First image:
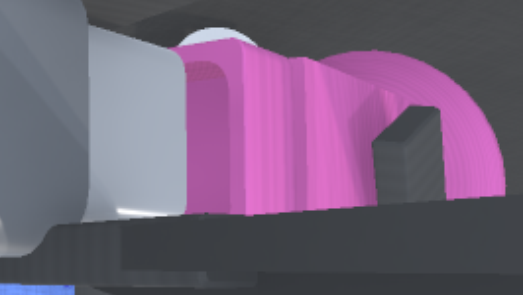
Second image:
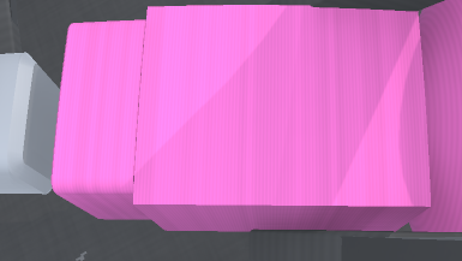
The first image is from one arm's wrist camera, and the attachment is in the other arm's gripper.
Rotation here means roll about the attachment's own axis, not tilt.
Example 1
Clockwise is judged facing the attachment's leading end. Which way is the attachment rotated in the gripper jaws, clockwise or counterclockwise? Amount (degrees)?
Counterclockwise, 9°

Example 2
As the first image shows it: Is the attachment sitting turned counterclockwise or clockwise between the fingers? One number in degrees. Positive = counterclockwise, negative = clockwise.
9
